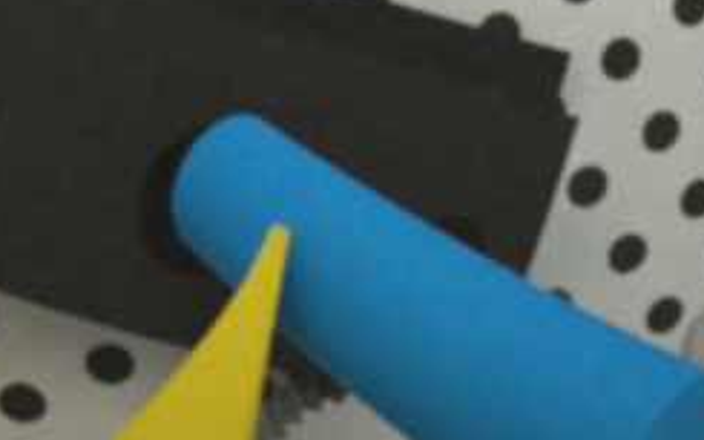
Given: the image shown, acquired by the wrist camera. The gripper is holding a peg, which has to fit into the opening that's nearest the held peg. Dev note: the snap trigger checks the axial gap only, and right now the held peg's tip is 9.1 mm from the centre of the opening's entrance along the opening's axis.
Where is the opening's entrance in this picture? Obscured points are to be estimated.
(206, 207)
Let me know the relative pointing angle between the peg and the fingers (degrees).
37°
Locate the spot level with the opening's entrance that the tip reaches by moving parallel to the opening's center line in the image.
(219, 169)
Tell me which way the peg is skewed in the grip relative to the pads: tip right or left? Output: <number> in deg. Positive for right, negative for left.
-31
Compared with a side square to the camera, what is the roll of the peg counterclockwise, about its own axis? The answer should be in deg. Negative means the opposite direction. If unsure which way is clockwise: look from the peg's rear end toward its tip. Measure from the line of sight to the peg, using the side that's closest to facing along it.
25
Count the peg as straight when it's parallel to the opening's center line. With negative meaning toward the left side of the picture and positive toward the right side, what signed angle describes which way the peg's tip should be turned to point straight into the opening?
+15°
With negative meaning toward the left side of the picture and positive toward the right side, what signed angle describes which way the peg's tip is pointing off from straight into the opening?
-15°
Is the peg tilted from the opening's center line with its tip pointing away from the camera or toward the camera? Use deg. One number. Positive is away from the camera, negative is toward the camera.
-15
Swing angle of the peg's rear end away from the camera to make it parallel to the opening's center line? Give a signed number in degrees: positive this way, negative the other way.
-15
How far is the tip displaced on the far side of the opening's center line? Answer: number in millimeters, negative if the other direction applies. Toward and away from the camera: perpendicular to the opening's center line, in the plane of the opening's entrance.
-5.5
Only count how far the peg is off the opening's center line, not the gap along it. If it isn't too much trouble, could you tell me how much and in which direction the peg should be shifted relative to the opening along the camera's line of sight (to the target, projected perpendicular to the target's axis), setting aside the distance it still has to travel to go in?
5.5 mm away from the camera
